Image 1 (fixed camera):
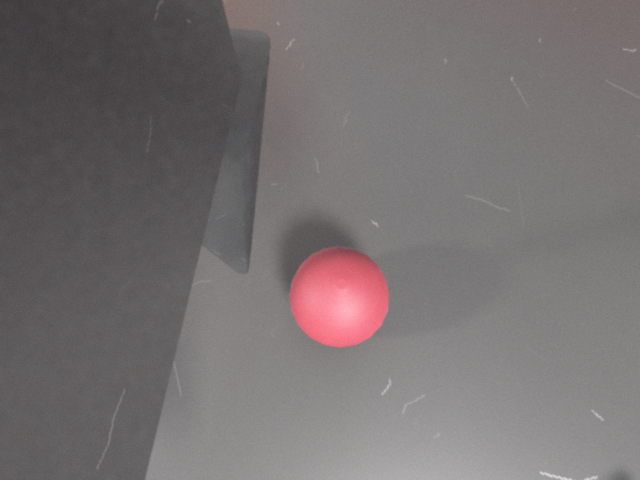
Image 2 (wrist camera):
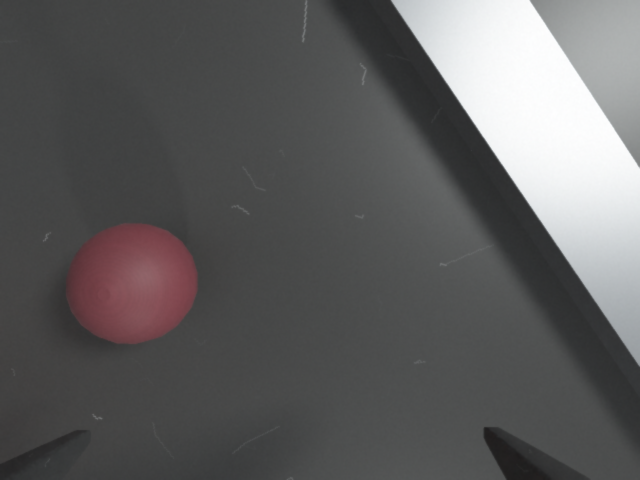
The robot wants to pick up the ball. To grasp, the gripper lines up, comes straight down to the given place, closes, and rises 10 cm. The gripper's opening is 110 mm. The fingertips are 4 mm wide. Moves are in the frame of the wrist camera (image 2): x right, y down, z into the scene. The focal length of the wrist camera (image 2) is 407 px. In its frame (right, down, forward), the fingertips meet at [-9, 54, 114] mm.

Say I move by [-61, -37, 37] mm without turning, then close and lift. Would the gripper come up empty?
No.
